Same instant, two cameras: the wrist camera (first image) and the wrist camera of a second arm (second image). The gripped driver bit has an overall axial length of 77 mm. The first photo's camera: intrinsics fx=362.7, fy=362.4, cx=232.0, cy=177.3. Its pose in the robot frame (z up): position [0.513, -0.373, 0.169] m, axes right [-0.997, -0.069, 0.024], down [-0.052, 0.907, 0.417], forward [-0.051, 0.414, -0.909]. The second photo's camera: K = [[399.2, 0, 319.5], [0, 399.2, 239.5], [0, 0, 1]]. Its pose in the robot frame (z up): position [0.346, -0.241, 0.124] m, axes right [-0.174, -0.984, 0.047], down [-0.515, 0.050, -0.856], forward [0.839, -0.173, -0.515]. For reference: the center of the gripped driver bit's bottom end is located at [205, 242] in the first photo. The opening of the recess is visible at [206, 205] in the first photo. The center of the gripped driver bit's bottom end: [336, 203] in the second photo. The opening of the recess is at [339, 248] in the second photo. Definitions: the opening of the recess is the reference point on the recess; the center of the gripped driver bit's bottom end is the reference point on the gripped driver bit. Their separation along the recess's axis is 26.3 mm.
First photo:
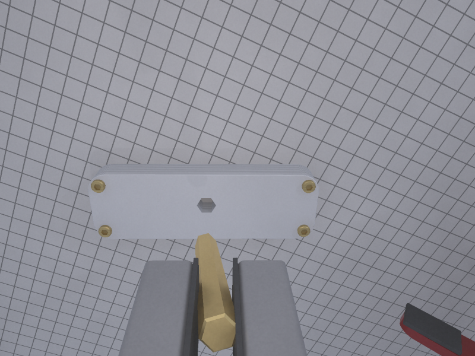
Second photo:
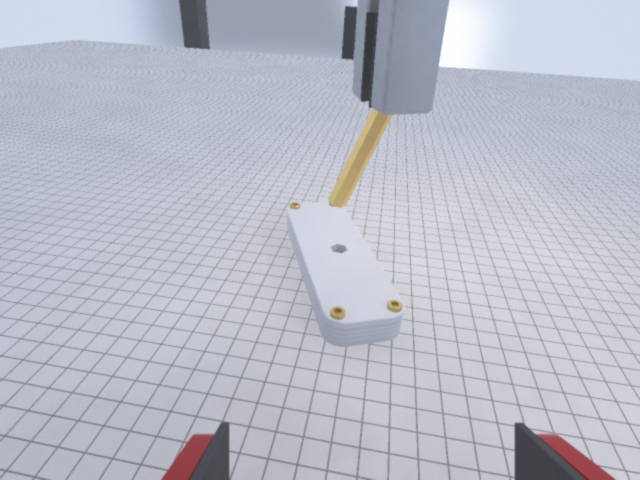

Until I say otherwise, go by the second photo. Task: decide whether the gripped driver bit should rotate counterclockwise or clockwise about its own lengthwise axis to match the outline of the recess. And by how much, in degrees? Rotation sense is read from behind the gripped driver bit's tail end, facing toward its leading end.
13° clockwise
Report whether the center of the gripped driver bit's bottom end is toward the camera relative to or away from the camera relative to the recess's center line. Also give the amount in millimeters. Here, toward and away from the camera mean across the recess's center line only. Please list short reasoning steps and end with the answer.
The second photo: leading end at [336, 203], recess at [339, 248]
The first photo: leading end at [205, 242], recess at [206, 205]
Let g be the gap along the axis, d the offset away from the second photo's camera, and s the offset to the right in the second photo
s ≈ -3.2 mm
In the second photo it looks 21.4 mm out along the axis: 0.85 g + 0.53 d = 21.4
In the first photo it looks 1.0 mm across the axis (right is positive): -0.98 d + 0.21 s = 1.0
Solving: g = 26.2 mm, d = -1.7 mm
=> 1.7 mm toward
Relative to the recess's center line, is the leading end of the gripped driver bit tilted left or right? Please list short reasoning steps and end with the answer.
Leading end at [336, 203]
30 mm back along its center line: [364, 147]
If it were straight, that would be at [340, 142]
The difference has a component of 24.0 px right
At about 2.25 px/mm, that's 24.0 / 2.25 = 10.7 mm
Its tail end leans asin(10.7 / 30) = 21° that way, so its leading end points left
=> left
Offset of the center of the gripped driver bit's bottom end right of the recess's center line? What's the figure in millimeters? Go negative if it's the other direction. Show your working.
Leading end at [336, 203], recess at [339, 248]
Gap along the axis ≈ 26.3 mm
Pushed straight in, it lands at [332, 249]
Its miss has a component of 6.2 px left
Scale that way ≈ 1.94 px/mm
Offset = 6.2 / 1.94 = 3.2 mm
=> -3.2
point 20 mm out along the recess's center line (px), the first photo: [204, 227]
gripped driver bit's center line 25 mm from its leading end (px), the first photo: [208, 260]
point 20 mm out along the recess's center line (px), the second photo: [341, 214]
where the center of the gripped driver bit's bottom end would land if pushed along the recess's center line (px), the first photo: [207, 211]
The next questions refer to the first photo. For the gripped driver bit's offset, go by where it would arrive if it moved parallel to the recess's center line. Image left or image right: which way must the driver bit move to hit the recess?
Image left
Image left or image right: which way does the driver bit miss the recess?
Image right
